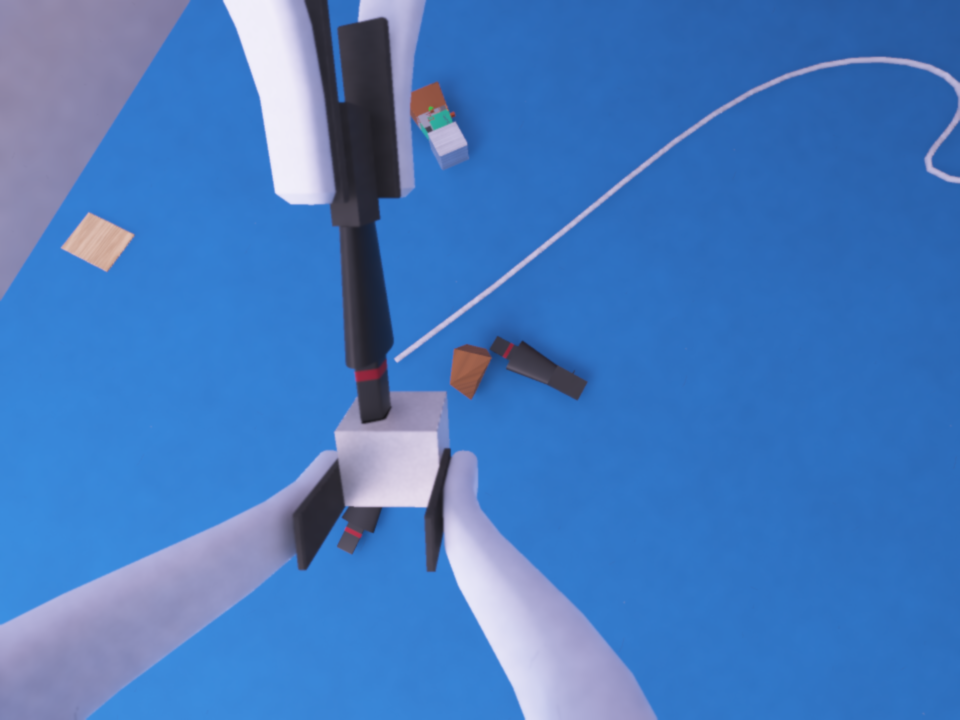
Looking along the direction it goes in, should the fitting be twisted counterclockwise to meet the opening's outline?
Yes.

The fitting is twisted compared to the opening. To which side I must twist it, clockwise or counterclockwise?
Counterclockwise

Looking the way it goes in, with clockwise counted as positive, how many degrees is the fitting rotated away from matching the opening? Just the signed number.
+4.2
